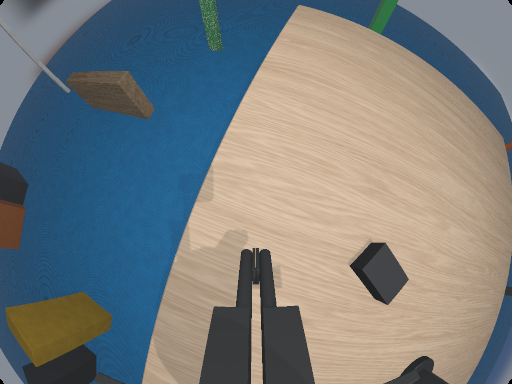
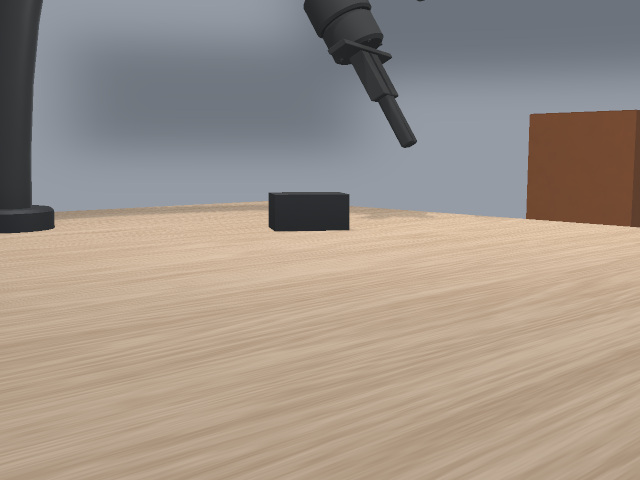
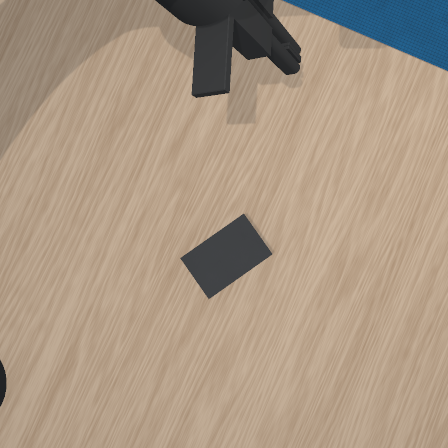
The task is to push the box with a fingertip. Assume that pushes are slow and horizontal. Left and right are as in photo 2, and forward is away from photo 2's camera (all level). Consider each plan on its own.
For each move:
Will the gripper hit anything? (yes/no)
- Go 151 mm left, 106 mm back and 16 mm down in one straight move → no
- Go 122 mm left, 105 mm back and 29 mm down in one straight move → no
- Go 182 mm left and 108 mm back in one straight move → no
